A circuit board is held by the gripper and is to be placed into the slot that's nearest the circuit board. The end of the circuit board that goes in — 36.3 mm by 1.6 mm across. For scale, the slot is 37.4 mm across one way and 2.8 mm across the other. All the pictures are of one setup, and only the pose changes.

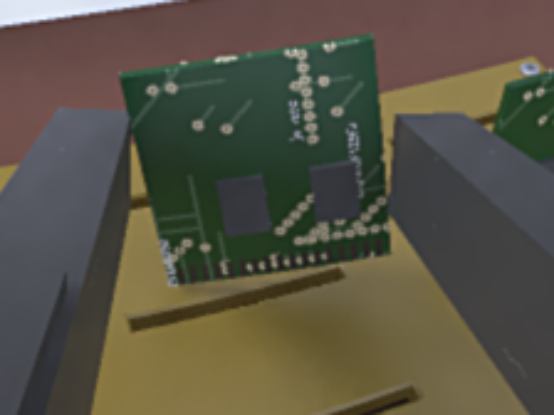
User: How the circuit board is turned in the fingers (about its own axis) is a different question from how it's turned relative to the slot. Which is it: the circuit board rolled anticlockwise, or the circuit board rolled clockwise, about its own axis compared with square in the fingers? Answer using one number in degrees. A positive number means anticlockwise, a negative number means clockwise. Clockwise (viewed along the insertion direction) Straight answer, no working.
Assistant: -1

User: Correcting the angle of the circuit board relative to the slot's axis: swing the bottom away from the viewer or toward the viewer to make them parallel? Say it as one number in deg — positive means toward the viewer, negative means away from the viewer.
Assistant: -7

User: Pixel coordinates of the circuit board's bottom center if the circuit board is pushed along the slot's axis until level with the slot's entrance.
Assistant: [277, 288]

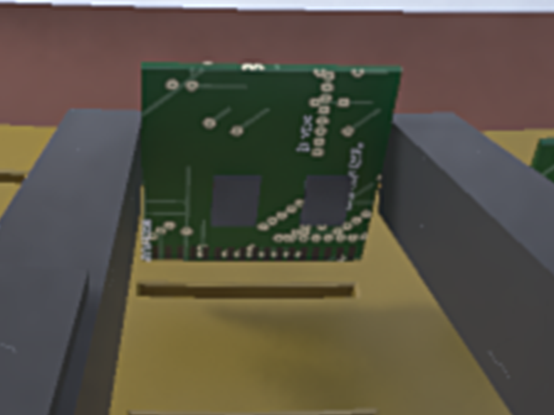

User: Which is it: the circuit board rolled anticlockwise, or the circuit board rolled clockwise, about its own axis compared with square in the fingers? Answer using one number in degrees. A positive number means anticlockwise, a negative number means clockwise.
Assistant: 0

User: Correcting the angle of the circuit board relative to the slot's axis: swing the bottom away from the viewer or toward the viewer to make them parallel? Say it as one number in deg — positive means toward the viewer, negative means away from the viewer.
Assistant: 0

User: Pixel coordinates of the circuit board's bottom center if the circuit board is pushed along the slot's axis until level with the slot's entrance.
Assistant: [248, 290]

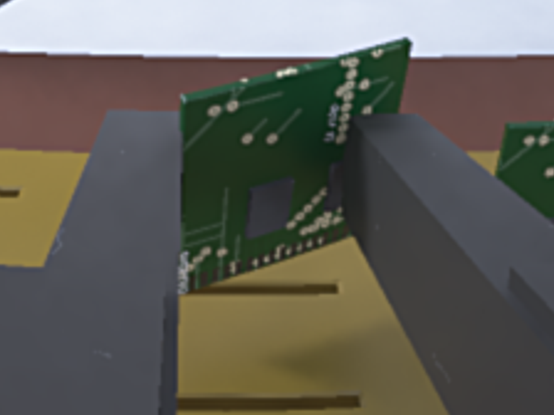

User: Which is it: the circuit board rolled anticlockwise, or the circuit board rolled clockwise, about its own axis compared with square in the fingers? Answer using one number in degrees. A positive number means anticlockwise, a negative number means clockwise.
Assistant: 24

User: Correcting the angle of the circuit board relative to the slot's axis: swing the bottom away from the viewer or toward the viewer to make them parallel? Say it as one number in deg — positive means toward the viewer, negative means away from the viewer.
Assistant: 8

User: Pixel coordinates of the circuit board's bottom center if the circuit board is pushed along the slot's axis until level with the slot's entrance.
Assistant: [273, 306]

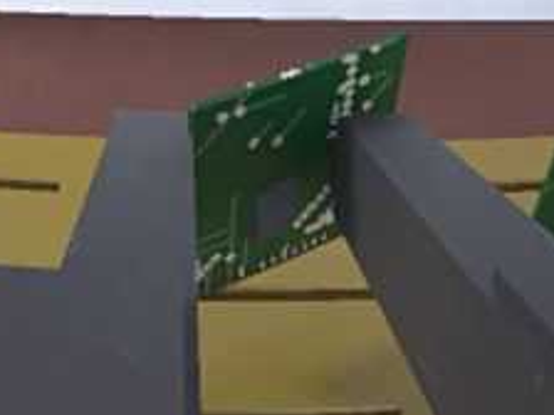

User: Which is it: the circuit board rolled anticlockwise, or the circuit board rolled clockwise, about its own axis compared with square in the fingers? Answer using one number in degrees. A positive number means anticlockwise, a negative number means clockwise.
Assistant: 29

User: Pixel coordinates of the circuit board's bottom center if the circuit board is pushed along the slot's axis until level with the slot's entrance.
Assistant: [275, 310]

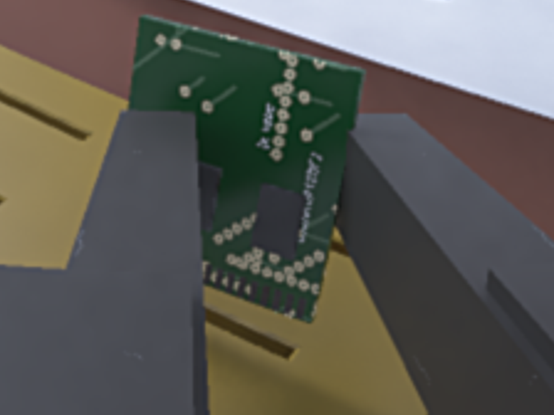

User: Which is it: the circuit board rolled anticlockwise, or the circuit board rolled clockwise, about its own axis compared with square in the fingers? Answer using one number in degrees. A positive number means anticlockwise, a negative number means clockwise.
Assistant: -30

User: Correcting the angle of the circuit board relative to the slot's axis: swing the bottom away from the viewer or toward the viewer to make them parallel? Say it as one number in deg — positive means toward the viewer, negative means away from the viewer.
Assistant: -18

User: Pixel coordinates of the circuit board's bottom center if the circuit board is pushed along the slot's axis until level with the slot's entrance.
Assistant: [204, 315]

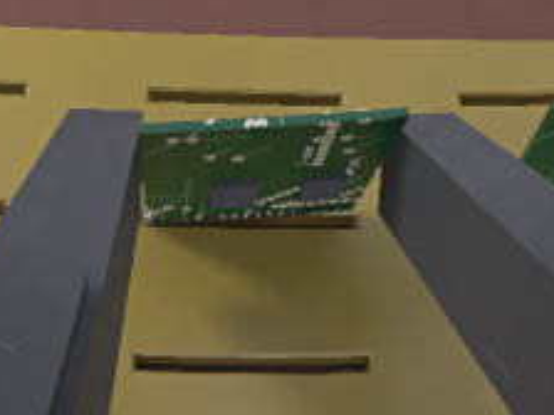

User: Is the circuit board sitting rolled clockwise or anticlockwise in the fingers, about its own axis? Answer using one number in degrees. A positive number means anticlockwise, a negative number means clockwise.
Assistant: 5

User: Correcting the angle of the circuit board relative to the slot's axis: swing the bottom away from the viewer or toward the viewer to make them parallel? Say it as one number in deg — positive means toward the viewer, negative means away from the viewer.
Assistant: 11

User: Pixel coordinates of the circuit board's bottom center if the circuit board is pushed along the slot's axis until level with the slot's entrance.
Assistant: [248, 217]

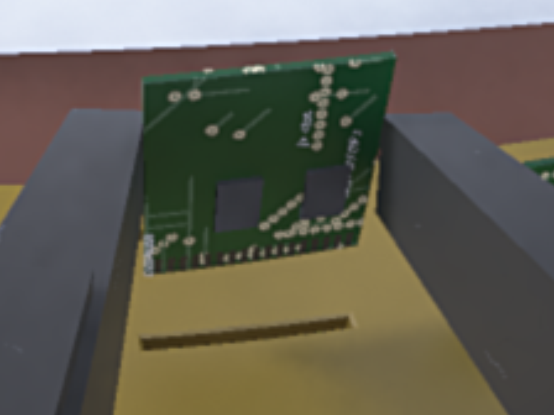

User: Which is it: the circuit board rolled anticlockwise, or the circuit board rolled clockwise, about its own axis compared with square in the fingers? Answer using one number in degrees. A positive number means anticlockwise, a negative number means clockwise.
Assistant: 11

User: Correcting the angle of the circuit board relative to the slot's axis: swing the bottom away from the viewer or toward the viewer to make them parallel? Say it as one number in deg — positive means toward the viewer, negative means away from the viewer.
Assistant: 2

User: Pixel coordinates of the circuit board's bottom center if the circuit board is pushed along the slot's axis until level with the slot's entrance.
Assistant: [244, 317]

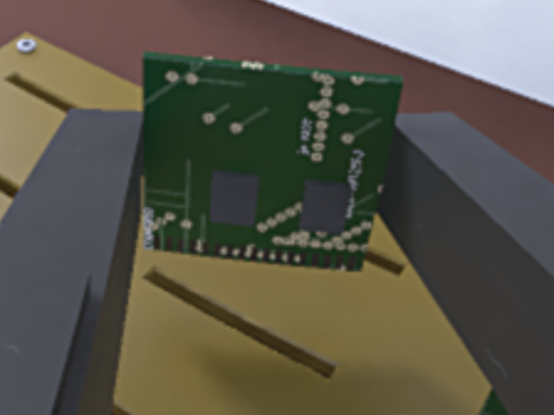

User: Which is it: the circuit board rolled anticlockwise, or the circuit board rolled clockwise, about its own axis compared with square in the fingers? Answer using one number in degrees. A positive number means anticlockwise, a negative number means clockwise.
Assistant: -8

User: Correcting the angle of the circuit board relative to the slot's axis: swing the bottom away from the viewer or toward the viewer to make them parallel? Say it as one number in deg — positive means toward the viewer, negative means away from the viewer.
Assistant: 0

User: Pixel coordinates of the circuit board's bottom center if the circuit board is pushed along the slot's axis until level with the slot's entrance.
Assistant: [247, 300]
